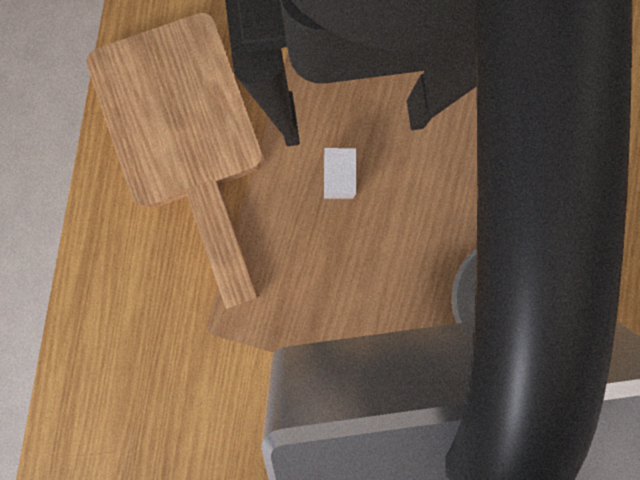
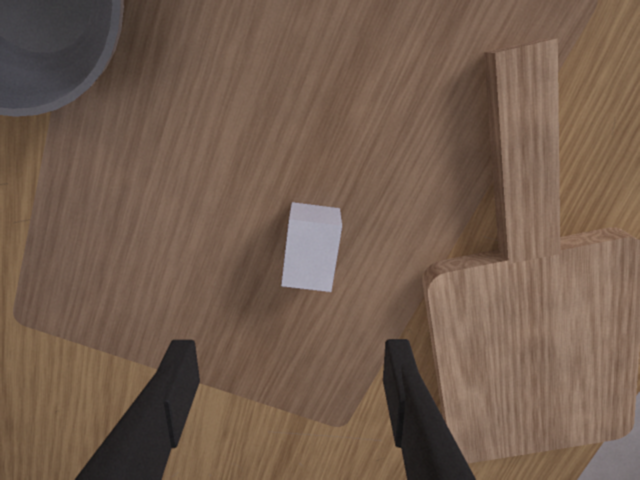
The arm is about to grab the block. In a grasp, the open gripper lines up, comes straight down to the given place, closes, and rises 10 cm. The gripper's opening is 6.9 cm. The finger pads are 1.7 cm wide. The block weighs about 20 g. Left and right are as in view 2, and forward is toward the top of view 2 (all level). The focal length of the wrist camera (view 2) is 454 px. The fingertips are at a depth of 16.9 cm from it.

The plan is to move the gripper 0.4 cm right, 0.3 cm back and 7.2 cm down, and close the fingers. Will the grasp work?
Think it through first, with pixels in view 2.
Open fingertips: (240, 277) and (373, 277)
Their height above the table: 1.2 cm
Way in: clear.
The fingers overlap it by 1.2 cm from their tips.
Width at the pads: 2.5 cm
Once gripped, the pads press on it head-on.
Weight: about 20 g
Center of mass: (311, 246), 1.5 cm horizontally from the middle of where it's gripped
The pads can hold that.
Answer: Yes

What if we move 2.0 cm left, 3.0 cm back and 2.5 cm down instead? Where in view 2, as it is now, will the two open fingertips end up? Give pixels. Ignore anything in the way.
(173, 379) and (326, 378)

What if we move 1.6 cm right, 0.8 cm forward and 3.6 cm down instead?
(253, 294) and (410, 293)
